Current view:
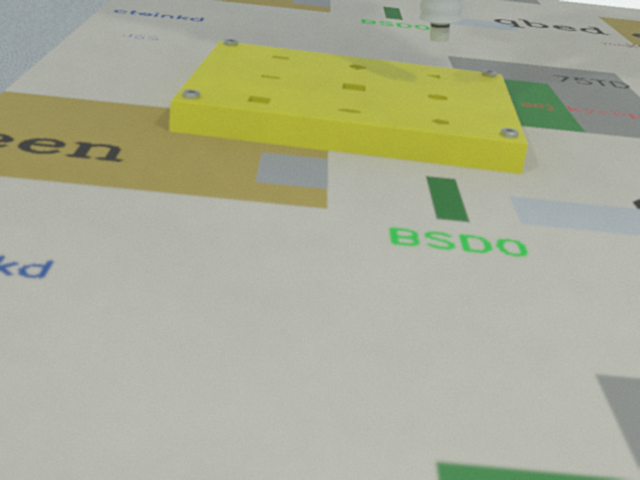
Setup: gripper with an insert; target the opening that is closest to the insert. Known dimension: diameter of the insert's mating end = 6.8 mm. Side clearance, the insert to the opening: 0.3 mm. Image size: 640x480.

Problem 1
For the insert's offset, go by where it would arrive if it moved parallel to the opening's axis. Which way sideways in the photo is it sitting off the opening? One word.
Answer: left

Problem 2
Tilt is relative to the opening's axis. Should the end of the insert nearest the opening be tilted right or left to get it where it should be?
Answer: left

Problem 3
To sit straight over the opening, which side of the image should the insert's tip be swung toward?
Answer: Left

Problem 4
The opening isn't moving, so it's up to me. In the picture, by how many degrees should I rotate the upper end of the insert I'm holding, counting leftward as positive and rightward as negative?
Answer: -5.1°

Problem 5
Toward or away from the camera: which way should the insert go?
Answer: Toward the camera

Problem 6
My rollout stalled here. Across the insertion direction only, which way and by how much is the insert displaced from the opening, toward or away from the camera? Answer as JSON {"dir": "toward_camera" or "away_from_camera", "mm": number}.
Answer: {"dir": "away_from_camera", "mm": 8}
